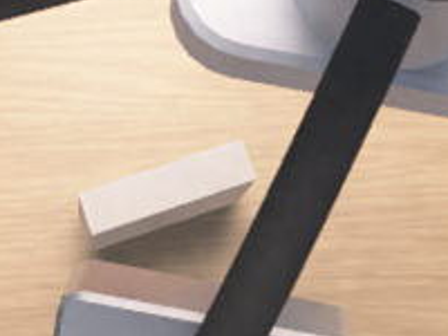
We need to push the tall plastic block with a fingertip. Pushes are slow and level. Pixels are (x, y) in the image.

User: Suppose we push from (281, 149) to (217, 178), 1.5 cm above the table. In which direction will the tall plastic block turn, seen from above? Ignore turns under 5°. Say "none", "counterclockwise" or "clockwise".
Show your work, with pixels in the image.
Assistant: In the image, it goes mostly left.
The center of mass is at (162, 197). Projected to the push's height, it's at (160, 203).
The push's line passes through the center of mass.
Pushing left, through the center of mass, slides it with almost no turn.
Answer: none
